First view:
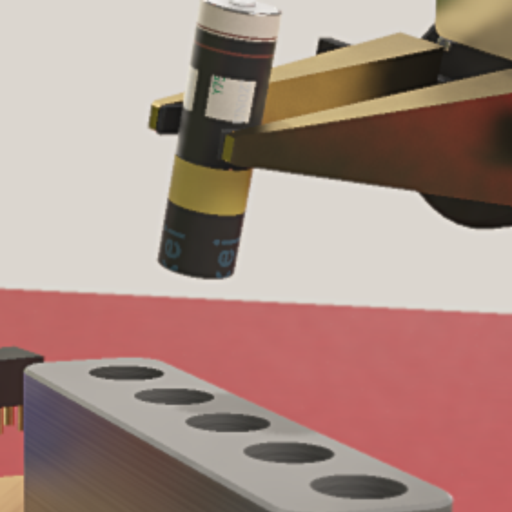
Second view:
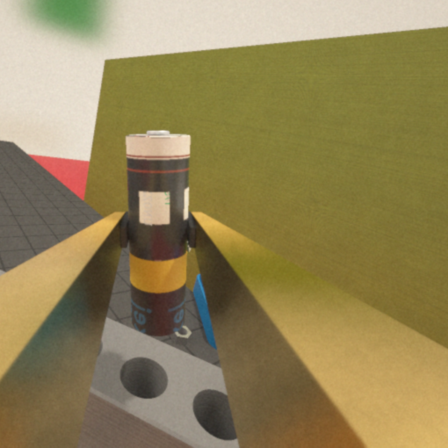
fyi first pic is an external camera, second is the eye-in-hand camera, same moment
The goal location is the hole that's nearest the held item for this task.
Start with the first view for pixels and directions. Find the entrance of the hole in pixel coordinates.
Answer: (174, 396)
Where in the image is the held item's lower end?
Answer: (195, 267)
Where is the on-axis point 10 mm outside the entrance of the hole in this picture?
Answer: (175, 359)
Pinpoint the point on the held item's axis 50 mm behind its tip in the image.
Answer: (227, 82)
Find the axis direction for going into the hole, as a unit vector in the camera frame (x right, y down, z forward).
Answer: [-0.02, 0.97, 0.26]
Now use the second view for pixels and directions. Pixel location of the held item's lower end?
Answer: (158, 318)
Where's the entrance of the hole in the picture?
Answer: (144, 376)
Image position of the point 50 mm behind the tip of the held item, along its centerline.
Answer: (158, 194)
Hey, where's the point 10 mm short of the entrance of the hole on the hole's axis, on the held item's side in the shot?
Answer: (148, 358)
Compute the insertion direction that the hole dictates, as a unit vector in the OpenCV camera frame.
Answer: [-0.21, 0.94, 0.27]
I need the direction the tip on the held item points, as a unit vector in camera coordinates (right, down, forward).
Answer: [0.00, 0.96, 0.27]
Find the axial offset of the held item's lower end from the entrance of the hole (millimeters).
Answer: 34.7 mm
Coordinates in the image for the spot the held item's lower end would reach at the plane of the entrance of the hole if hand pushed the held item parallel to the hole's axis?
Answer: (140, 387)
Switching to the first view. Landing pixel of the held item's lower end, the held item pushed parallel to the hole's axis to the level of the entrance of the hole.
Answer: (192, 394)
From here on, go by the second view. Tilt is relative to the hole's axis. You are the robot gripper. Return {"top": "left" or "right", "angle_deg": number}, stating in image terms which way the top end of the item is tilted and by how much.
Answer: {"top": "left", "angle_deg": 12}
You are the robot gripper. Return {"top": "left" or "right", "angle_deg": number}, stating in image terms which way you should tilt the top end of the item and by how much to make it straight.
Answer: {"top": "right", "angle_deg": 12}
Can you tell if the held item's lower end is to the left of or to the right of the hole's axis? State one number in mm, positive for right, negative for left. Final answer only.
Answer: -0.3
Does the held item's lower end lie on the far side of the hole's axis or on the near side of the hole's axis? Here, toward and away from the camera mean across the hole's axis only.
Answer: near side
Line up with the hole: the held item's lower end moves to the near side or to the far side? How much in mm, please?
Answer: far side, 5.9 mm
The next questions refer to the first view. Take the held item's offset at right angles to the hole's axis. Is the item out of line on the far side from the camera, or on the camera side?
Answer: On the far side from the camera, 3.2 mm.
